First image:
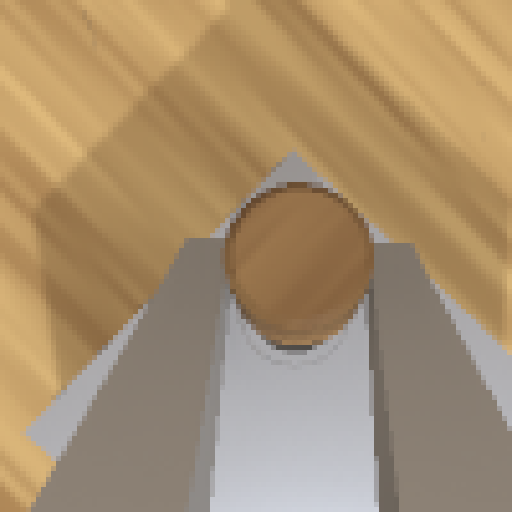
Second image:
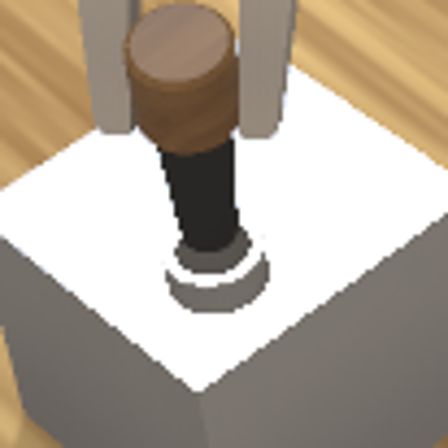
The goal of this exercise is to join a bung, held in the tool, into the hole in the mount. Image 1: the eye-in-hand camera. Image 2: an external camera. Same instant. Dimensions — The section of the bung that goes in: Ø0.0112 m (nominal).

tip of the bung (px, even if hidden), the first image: x=297, y=312
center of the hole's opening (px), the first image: x=295, y=310
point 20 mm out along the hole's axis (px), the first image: x=306, y=319
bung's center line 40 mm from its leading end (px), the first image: x=298, y=263
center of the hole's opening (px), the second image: x=213, y=248
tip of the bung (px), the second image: x=209, y=228
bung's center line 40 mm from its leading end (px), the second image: x=183, y=68
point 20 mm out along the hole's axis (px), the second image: x=195, y=153
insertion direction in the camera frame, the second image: [0.03, 0.78, 0.62]
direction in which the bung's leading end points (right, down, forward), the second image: [-0.03, 0.65, 0.76]
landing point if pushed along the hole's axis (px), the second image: x=213, y=248
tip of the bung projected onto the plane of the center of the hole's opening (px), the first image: x=295, y=310
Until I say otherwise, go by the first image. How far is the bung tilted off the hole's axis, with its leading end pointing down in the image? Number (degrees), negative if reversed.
+11
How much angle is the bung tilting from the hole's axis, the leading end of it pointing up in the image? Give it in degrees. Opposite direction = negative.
-11
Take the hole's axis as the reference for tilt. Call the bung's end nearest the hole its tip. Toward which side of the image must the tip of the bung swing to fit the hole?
Left
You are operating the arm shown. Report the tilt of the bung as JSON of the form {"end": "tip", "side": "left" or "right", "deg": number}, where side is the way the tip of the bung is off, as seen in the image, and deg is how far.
{"end": "tip", "side": "right", "deg": 4}
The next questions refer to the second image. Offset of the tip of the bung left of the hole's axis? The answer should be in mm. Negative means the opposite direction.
0.0
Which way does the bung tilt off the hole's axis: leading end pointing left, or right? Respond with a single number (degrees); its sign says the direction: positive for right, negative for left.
-1
